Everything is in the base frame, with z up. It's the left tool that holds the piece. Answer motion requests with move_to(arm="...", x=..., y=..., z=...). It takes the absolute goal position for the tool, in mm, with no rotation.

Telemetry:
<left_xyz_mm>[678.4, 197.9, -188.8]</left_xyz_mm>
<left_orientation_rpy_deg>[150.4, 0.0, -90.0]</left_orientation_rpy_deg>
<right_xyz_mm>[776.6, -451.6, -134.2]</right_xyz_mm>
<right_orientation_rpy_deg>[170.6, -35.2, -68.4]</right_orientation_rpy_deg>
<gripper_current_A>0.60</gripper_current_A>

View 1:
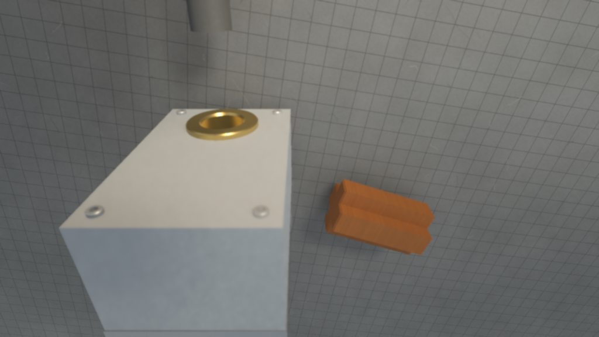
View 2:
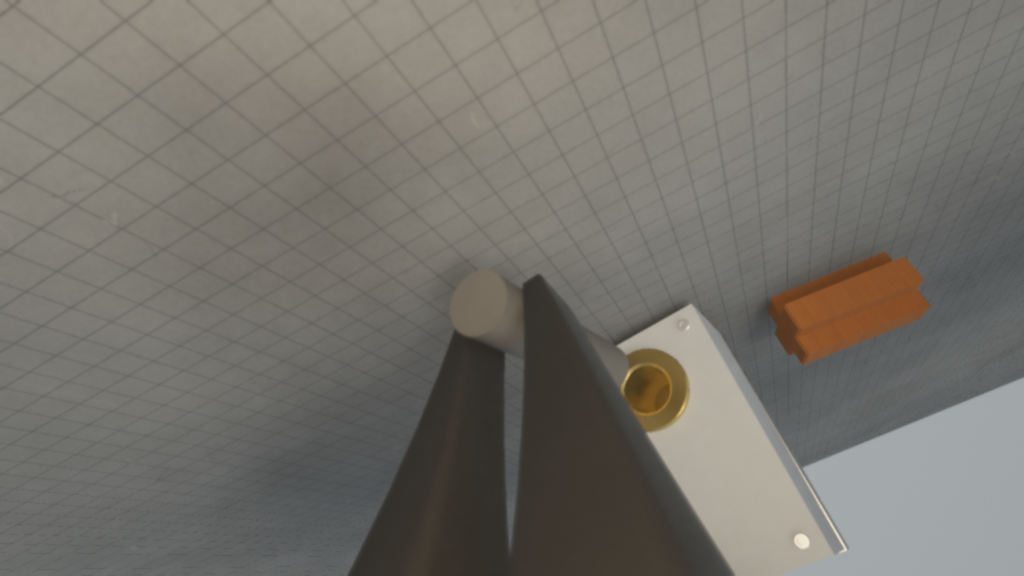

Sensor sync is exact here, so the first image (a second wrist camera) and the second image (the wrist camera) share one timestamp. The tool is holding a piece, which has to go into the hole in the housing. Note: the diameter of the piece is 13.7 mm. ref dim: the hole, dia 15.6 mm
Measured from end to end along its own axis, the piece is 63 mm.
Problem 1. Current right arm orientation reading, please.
[170.6, -35.2, -68.4]

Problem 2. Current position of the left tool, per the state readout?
[678.4, 197.9, -188.8]
